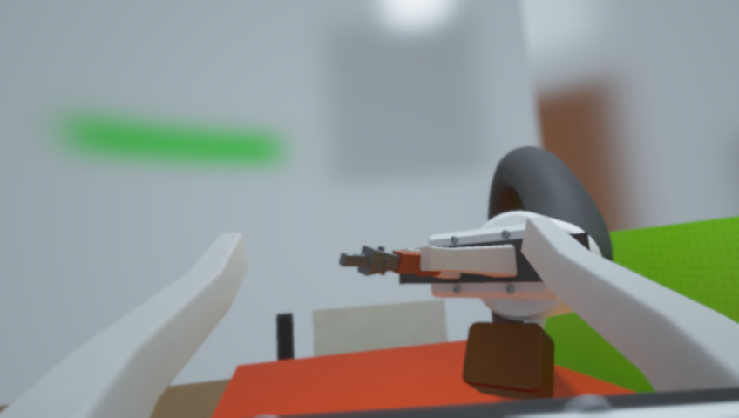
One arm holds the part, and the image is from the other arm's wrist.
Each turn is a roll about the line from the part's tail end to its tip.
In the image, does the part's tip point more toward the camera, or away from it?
Toward

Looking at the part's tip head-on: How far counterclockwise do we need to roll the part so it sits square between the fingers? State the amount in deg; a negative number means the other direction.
20

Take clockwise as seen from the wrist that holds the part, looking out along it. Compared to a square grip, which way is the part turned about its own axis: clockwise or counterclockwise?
Counterclockwise
